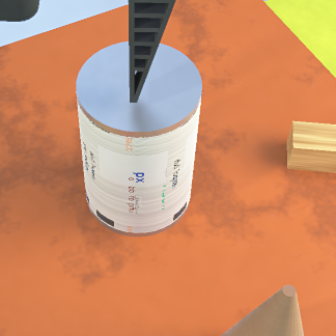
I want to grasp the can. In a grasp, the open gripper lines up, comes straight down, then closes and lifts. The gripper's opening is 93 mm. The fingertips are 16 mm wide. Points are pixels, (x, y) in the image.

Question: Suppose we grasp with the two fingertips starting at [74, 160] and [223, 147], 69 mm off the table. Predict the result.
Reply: It's held firmly, and lifts cleanly.
